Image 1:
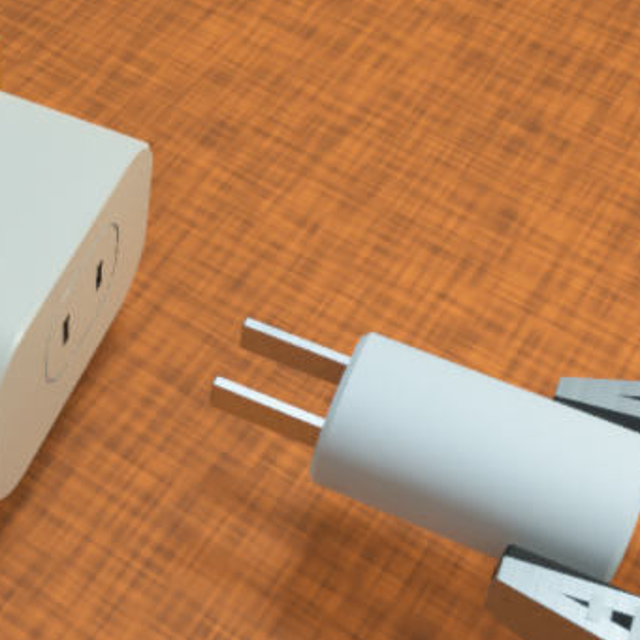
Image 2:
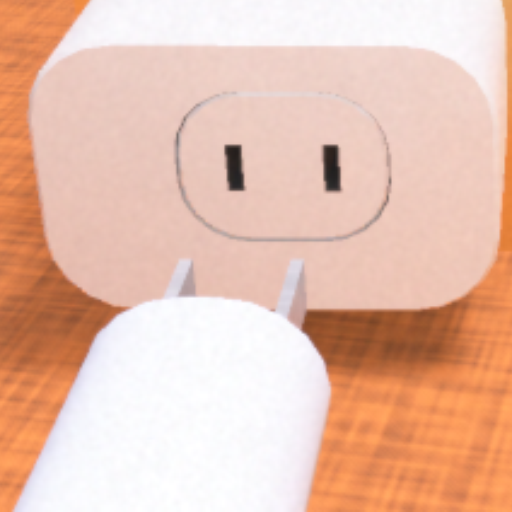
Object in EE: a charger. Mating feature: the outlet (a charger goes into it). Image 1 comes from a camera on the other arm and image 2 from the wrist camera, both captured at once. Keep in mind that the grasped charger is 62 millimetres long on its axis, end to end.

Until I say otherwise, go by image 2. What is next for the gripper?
It's lined up and straight, so guide it straight in.
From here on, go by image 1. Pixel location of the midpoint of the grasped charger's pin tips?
[227, 360]
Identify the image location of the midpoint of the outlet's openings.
[82, 302]
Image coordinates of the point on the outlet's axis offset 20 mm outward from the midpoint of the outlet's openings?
[195, 347]
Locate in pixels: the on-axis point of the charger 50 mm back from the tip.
[541, 486]
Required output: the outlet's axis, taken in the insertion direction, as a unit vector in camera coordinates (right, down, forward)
[-0.89, -0.34, 0.31]
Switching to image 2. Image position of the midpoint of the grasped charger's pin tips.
[244, 281]
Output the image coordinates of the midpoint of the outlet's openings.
[283, 168]
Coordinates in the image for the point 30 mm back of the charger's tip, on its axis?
[182, 462]
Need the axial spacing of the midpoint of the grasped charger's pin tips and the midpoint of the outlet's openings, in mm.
25.5 mm
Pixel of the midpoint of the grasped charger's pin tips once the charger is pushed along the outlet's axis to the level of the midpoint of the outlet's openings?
[282, 168]
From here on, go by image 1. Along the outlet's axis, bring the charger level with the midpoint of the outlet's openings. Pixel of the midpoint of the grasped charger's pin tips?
[82, 303]
